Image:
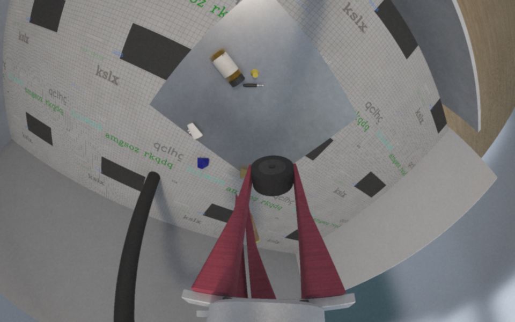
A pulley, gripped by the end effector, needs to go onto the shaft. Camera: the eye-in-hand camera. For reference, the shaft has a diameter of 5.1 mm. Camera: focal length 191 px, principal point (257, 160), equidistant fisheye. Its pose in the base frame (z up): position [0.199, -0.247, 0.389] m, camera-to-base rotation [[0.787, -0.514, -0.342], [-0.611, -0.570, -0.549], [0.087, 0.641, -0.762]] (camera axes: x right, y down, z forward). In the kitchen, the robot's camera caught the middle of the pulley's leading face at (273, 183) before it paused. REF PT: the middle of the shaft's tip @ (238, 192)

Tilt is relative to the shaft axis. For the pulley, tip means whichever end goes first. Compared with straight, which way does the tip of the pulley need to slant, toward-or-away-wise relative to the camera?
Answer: Away from the camera
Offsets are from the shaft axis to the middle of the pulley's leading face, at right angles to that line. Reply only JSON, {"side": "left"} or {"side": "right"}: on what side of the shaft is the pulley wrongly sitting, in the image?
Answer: {"side": "right"}
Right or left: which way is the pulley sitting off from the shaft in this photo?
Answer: right
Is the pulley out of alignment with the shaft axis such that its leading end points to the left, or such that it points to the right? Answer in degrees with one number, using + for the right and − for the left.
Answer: -3
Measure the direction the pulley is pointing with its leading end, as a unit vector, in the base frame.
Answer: [-0.54, -0.83, 0.15]
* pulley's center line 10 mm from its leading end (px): (272, 174)
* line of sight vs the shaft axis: 32 degrees
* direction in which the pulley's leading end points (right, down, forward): [0.09, 0.84, 0.53]
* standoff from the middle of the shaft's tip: 12.7 mm
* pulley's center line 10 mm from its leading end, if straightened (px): (272, 177)
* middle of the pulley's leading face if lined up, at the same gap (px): (236, 186)
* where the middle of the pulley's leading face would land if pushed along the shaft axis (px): (273, 190)
